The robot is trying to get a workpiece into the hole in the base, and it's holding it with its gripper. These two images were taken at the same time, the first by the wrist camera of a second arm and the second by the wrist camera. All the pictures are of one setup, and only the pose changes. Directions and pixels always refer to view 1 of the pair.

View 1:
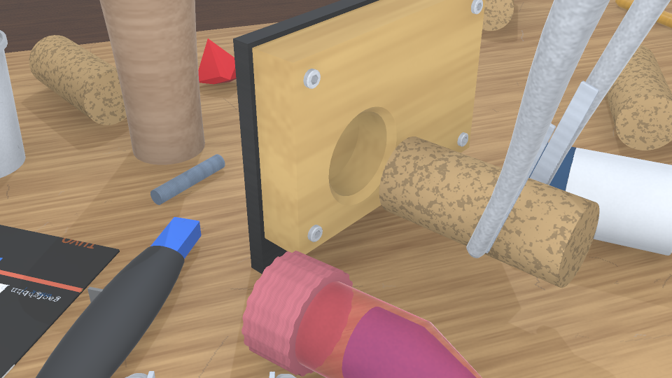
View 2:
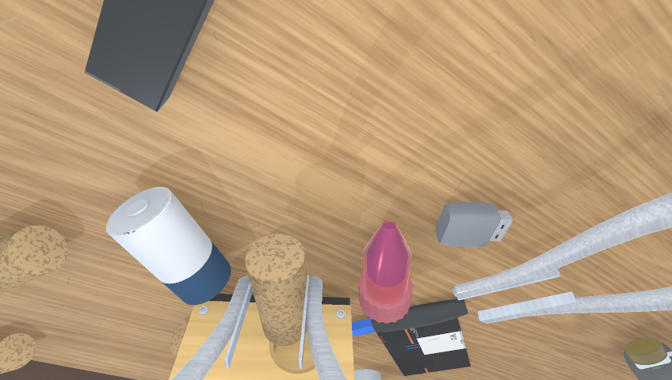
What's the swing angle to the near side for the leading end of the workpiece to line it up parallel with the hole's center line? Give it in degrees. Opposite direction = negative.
-2
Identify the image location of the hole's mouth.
x=364, y=156
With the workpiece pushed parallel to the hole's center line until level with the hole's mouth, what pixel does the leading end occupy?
x=378, y=163
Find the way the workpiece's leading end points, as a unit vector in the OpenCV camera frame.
[-0.77, -0.34, 0.54]

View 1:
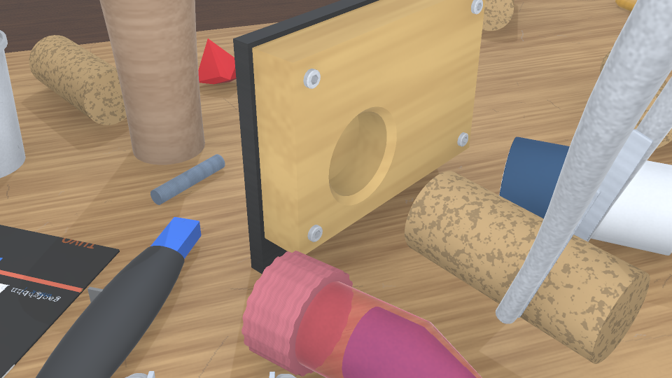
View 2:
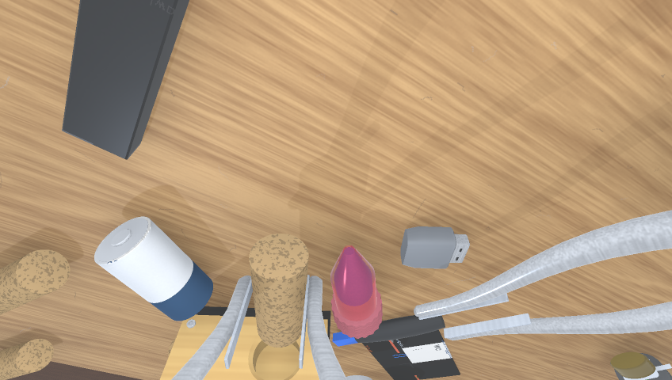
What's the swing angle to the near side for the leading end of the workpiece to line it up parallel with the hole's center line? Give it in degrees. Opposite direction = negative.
2
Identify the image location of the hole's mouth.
x=364, y=156
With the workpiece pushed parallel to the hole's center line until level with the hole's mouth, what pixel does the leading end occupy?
x=353, y=173
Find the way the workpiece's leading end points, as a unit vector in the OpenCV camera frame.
[-0.69, -0.42, 0.59]

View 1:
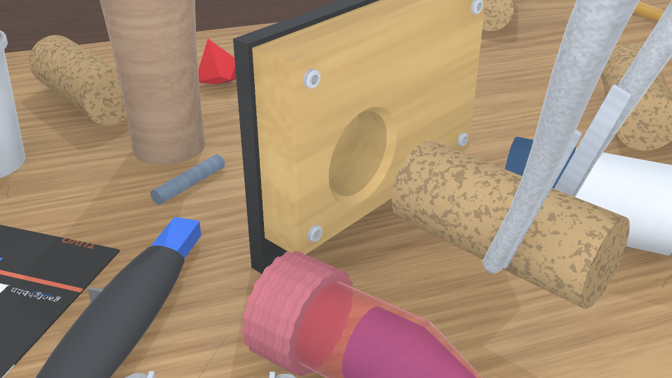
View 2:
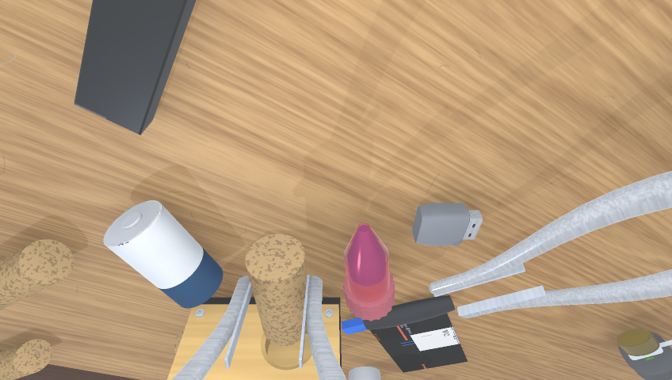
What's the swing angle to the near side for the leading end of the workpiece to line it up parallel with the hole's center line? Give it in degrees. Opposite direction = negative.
0
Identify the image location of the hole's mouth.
x=364, y=156
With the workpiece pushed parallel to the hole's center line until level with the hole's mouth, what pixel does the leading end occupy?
x=364, y=156
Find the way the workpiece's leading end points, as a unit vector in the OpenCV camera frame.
[-0.74, -0.36, 0.57]

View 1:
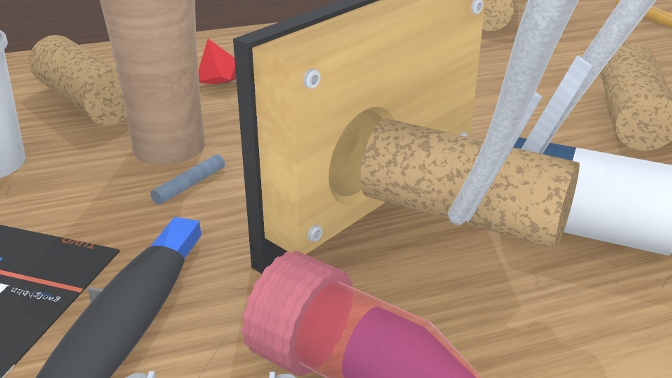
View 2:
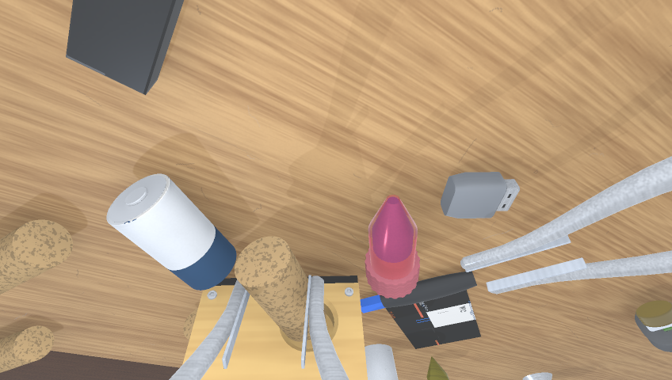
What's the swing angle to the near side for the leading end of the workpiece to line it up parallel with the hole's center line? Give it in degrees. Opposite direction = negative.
-12
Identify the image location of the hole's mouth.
x=364, y=156
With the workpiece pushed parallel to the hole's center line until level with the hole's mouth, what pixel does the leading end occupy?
x=369, y=154
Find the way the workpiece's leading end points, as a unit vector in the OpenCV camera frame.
[-0.89, -0.24, 0.39]
